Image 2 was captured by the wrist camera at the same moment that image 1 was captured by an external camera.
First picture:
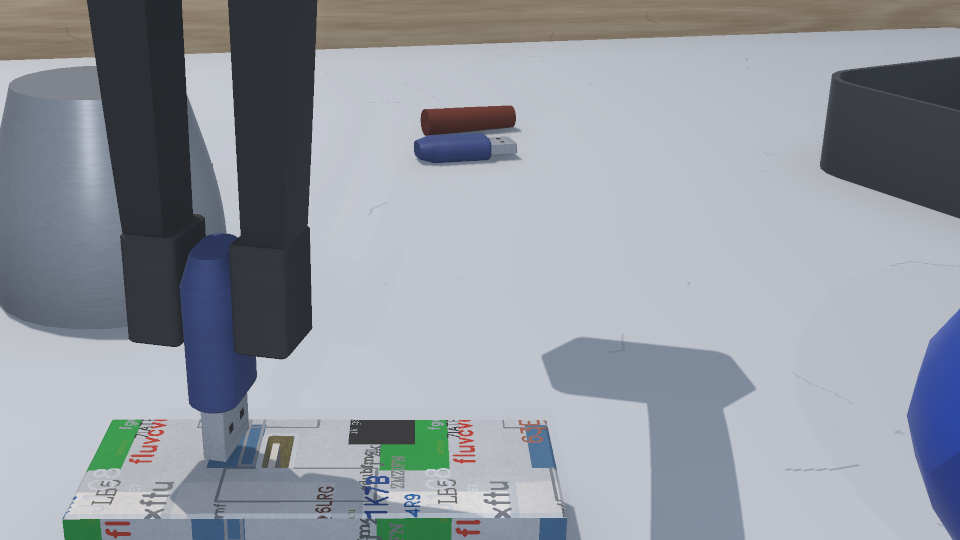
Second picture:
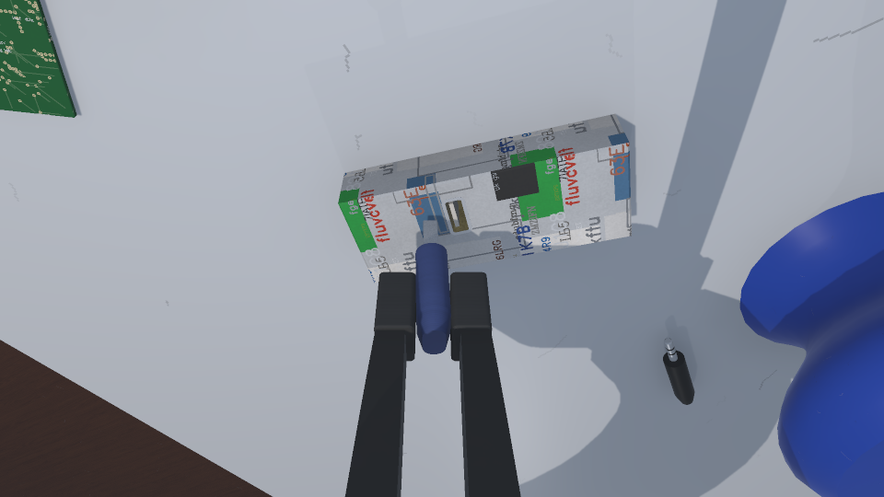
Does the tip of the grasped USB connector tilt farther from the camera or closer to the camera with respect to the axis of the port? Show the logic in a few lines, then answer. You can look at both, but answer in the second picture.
Tip at [430, 233]
30 mm back along its center line: [433, 307]
If it were straight, that would be at [429, 301]
The difference has a component of 6.2 px farther from the camera
At about 2.4 px/mm, that's 6.2 / 2.4 = 2.6 mm
Its tail end leans asin(2.6 / 30) = 5° that way, so its tip points closer to the camera
=> Closer
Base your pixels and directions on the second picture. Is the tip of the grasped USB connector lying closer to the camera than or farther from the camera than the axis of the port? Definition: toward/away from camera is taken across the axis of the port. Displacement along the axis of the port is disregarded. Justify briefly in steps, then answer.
The second picture: tip at [430, 233], port at [457, 216]
The first picture: tip at [227, 443], port at [278, 451]
Let g be the gap along the axis, d the offset away from the second picture's camera, and s the offset to the right in the second picture
s ≈ -8.8 mm
In the second picture it looks 4.9 mm out along the axis: 0.62 g + 0.78 d + 0.03 s = 4.9
In the first picture it looks 2.1 mm out along the axis: 0.87 g - 0.46 d - 0.17 s = 2.1
Solving: g = 3.0 mm, d = 4.3 mm
=> Farther
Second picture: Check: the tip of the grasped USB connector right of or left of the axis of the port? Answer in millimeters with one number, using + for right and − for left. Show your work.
Tip at [430, 233], port at [457, 216]
Gap along the axis ≈ 3.0 mm
Pushed straight in, it lands at [430, 227]
Its miss has a component of 27.1 px left
Scale that way ≈ 3.09 px/mm
Offset = 27.1 / 3.09 = 8.8 mm
=> -8.8
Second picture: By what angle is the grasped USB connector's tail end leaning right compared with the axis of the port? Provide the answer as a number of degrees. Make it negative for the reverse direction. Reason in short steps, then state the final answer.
Tip at [430, 233]
30 mm back along its center line: [433, 307]
If it were straight, that would be at [429, 301]
The difference has a component of 2.8 px right
At about 3.52 px/mm, that's 2.8 / 3.52 = 0.8 mm
Its tail end leans asin(0.8 / 30) = 2° that way, so its tip points left
=> +2
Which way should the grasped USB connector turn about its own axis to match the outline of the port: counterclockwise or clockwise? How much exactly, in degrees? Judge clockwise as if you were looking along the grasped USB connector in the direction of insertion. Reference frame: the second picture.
14° counterclockwise
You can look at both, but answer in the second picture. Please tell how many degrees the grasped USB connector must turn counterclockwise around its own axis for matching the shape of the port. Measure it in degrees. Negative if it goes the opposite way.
+14
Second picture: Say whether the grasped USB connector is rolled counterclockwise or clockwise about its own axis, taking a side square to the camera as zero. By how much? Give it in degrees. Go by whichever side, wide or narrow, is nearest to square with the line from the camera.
1° clockwise
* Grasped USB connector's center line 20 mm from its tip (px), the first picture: [221, 353]
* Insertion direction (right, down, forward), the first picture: [-0.03, 0.93, 0.36]
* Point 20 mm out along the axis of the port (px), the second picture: [459, 258]
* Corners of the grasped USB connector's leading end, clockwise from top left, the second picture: [423, 219], [437, 219], [437, 245], [423, 246]
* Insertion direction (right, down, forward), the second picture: [0.00, -0.67, 0.74]
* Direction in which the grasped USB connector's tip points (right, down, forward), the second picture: [-0.03, -0.73, 0.68]
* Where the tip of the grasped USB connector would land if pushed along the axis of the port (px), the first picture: [227, 457]
